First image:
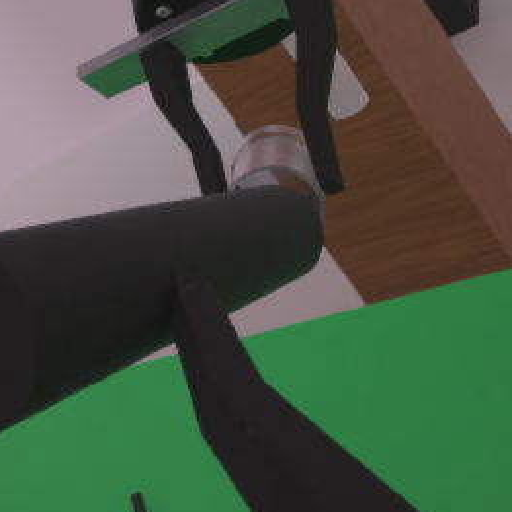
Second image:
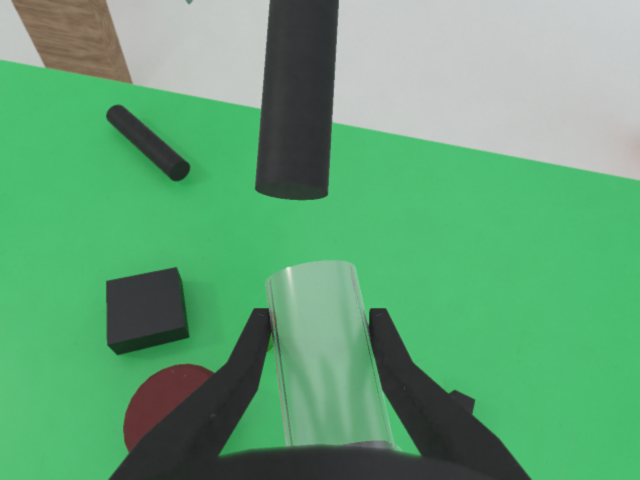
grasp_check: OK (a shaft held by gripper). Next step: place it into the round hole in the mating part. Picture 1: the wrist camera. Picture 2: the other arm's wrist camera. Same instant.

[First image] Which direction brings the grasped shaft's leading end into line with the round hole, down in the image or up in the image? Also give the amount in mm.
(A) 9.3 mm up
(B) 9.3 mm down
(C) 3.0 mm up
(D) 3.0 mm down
D
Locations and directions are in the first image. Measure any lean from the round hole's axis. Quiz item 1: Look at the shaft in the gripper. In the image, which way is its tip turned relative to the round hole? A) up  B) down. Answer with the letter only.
B
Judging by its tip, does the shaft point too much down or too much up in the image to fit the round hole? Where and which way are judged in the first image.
down
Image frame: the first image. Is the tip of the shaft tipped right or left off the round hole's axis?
Right
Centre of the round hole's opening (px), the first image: [273, 214]
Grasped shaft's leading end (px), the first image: [273, 233]
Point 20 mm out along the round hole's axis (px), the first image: [272, 234]
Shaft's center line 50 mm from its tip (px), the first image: [187, 262]
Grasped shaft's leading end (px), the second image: [291, 192]
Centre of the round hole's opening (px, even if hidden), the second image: [310, 276]
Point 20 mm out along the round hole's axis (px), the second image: [301, 220]
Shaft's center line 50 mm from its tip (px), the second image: [301, 54]
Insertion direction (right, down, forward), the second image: [0.17, 0.91, -0.37]
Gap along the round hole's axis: 29.7 mm
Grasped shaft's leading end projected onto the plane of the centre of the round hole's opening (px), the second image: [305, 275]
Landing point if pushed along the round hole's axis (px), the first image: [275, 204]
